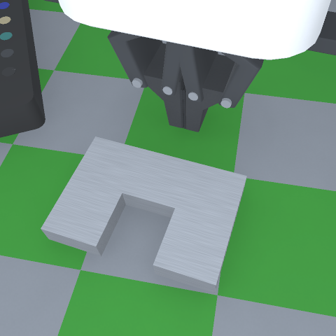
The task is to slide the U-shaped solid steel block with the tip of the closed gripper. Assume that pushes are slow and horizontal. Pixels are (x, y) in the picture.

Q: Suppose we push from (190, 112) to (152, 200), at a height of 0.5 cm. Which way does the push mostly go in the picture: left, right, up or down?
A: down

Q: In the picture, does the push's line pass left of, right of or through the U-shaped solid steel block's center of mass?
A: Through it

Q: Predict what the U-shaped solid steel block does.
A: It slides along with almost no turn.
